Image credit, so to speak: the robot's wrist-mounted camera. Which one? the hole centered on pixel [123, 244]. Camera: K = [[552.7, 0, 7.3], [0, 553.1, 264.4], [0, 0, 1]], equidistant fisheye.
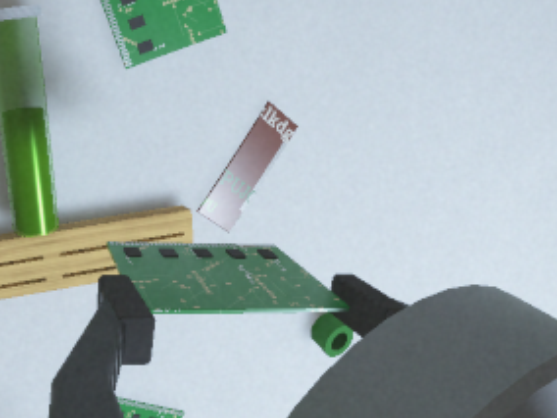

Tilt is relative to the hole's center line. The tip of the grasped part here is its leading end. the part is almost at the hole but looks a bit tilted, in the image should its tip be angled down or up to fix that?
its tip should be angled down.

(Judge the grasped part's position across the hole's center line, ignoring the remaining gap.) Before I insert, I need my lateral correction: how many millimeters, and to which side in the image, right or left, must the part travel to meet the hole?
3 mm, left

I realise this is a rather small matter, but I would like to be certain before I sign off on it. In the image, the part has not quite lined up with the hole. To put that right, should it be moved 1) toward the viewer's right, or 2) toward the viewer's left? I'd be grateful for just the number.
2

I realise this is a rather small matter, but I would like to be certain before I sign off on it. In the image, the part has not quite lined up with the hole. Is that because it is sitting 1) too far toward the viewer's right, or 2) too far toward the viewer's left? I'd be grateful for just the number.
1

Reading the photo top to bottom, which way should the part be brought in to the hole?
Toward the bottom

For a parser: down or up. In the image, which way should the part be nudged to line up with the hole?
down

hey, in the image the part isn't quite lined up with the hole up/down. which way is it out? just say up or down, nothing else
up

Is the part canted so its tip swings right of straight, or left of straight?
Right

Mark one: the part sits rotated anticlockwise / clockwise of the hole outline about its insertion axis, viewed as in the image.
clockwise
